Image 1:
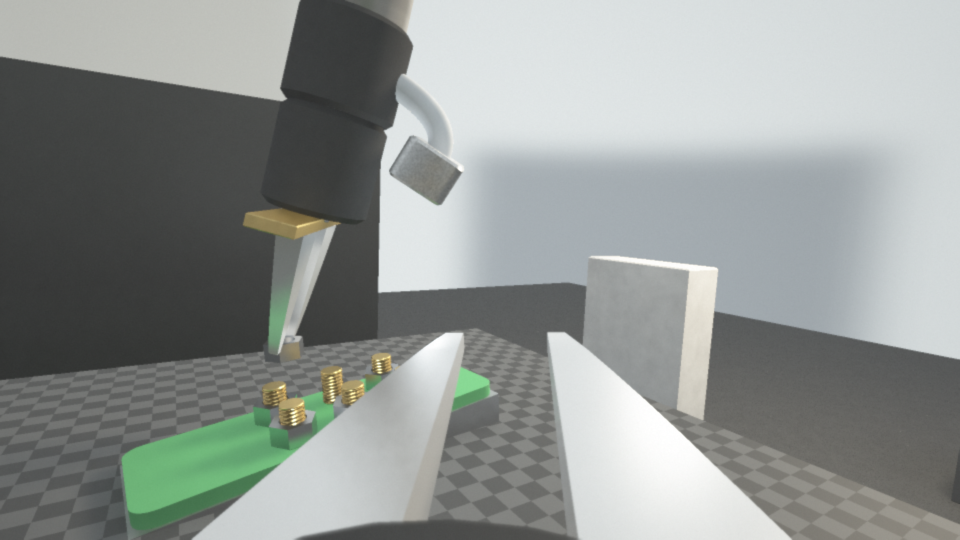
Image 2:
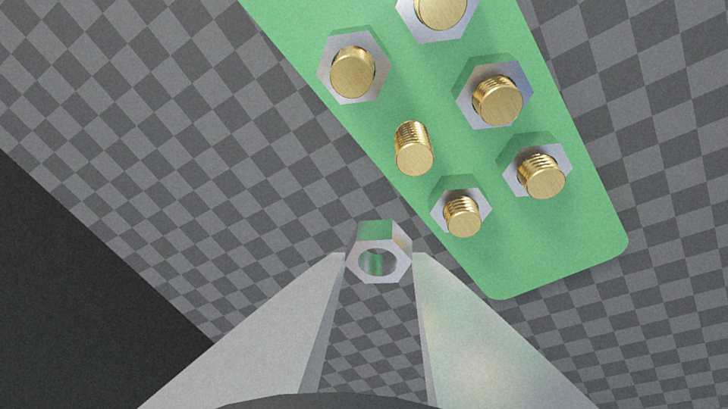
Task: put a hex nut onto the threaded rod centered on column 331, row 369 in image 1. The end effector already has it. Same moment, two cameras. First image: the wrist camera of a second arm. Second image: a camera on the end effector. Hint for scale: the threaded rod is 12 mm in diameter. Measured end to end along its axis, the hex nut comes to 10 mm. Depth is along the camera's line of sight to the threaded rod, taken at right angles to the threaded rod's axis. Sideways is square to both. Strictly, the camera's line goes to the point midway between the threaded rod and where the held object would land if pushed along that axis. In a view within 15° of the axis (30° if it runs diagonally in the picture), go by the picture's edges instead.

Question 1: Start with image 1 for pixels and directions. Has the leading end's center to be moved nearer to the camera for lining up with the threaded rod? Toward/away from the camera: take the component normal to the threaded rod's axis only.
yes
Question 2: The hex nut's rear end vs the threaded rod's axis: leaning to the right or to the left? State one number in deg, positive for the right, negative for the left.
0
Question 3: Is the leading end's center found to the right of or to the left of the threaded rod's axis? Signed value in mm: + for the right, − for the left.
-23.8
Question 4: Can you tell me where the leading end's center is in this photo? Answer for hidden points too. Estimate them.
(285, 357)
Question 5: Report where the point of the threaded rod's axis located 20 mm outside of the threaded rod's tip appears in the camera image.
(327, 335)
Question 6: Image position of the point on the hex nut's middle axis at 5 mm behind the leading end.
(284, 349)
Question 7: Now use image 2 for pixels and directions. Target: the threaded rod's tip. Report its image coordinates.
(414, 160)
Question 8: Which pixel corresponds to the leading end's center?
(379, 241)
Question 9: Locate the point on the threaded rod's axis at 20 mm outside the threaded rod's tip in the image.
(419, 197)
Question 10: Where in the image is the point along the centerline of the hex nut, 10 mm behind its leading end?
(377, 262)
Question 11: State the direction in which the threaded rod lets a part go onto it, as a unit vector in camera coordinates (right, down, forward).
[0.06, -0.58, 0.81]
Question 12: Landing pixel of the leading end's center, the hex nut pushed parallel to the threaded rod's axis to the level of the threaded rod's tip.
(379, 232)
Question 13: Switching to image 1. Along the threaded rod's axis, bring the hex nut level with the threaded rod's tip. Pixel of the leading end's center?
(286, 365)
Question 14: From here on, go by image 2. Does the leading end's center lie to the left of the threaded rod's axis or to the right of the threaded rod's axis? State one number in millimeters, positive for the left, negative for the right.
12.3
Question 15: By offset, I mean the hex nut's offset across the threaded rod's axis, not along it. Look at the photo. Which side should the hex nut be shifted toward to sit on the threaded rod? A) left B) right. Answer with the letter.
B
